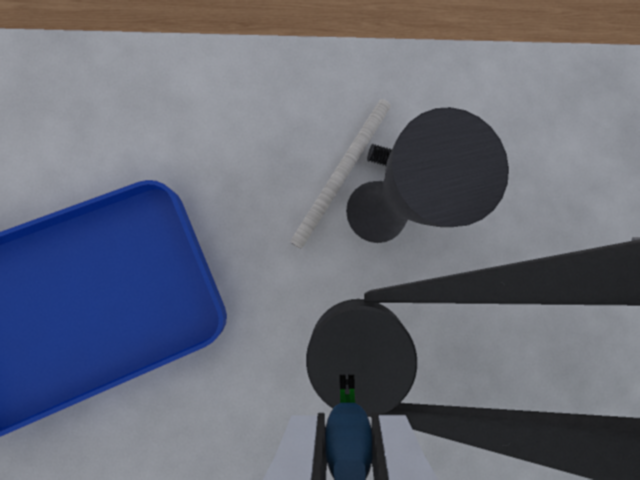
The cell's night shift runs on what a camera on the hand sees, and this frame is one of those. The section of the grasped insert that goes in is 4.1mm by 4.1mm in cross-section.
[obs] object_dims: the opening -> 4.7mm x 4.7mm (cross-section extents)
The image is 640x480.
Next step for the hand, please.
It's lined up and straight, so push it straight in.
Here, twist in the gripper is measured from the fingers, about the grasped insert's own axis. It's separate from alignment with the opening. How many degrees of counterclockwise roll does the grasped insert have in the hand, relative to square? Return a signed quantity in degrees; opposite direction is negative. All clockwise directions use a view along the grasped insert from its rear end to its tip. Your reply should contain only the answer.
0
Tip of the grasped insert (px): (347, 396)
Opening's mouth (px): (347, 382)
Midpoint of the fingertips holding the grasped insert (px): (348, 439)
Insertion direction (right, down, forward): [0.06, 0.01, 1.00]
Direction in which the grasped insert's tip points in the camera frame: [0.06, 0.01, 1.00]
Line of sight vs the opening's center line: 21 degrees
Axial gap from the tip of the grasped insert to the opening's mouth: 10.5 mm
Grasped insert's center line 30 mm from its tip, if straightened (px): (349, 457)
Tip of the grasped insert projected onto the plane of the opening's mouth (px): (347, 382)
